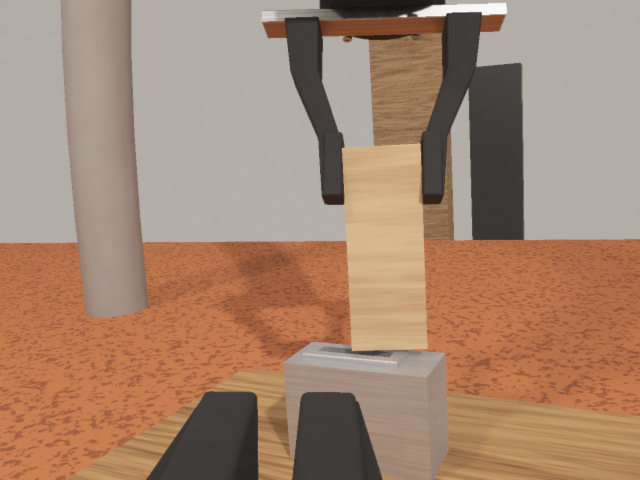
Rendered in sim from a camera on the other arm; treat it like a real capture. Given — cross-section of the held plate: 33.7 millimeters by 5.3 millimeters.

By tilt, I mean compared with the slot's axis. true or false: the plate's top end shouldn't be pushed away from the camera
true
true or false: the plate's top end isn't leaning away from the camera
false
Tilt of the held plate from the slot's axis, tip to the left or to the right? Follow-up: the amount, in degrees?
0.4° left
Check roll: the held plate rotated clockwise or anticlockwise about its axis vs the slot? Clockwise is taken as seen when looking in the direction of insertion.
Anticlockwise
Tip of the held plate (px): (389, 348)
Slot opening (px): (355, 351)
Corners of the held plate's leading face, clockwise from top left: (352, 347), (426, 345), (427, 349), (351, 351)
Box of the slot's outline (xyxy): [317, 346, 394, 357]
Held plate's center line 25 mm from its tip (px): (387, 294)
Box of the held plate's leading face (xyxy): [351, 345, 427, 351]
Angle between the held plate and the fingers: 16.1°
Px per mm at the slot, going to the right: 2.2
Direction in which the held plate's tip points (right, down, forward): [0.05, 0.99, 0.12]
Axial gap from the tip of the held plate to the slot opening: 1 mm
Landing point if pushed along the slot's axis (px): (389, 351)
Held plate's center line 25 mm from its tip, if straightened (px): (386, 294)
